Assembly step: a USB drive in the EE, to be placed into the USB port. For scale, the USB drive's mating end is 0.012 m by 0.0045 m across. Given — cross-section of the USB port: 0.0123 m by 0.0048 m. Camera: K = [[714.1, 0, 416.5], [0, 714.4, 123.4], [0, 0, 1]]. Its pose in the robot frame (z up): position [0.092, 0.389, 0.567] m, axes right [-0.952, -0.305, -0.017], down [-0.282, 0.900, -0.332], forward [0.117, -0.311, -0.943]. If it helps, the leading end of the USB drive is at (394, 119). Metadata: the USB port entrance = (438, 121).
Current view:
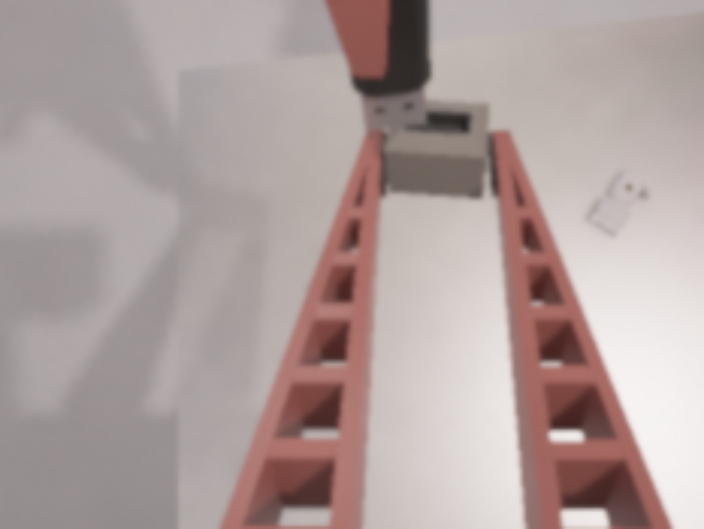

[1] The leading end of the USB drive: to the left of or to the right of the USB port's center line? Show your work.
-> Leading end at (394, 119), USB port at (438, 121)
Gap along the axis ≈ 4.6 mm
Pushed straight in, it lands at (395, 134)
Its miss has a component of 43.0 px to the left
Scale that way ≈ 5.02 px/mm
Offset = 43.0 / 5.02 = 8.6 mm
Answer: Left
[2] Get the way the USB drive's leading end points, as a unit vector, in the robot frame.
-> [-0.13, 0.34, -0.93]
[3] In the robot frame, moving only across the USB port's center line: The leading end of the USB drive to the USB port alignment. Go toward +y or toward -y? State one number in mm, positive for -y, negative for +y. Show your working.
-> Move to the right ≈ 8.6 mm, along [-0.94, -0.34, 0.00]
Move away from the viewer ≈ 2.8 mm, along [0.32, -0.88, -0.35]
y: 8.6 × -0.34 + 2.8 × -0.88 = -5.4 mm
Answer: +5.4
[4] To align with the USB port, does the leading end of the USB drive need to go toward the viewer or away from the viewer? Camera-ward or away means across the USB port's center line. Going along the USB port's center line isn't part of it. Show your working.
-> Leading end at (394, 119), USB port at (438, 121)
Gap along the axis ≈ 4.6 mm
Pushed straight in, it lands at (395, 134)
Its miss has a component of 10.9 px toward the viewer
Scale that way ≈ 3.87 px/mm
Offset = 10.9 / 3.87 = 2.8 mm
Answer: Away
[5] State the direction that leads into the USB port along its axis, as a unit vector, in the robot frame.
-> [-0.12, 0.33, -0.94]
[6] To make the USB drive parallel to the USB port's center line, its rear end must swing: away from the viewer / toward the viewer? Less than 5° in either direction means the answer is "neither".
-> neither
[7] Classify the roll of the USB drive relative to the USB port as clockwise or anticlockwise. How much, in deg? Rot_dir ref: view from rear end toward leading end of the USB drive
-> Anticlockwise, 15°
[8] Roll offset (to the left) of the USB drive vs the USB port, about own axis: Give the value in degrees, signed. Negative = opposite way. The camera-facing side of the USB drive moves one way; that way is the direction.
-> -15
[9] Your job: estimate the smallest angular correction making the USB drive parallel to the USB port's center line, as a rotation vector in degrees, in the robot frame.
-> [0, 0, 0]
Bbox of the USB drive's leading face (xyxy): [362, 106, 427, 132]
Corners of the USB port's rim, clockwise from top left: (409, 110), (469, 114), (468, 132), (406, 128)
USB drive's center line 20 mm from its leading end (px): (387, 43)
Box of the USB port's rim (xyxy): [406, 110, 469, 132]
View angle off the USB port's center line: 40°
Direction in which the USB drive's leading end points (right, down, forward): [0.03, 0.65, 0.76]
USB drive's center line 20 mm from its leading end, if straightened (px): (388, 44)
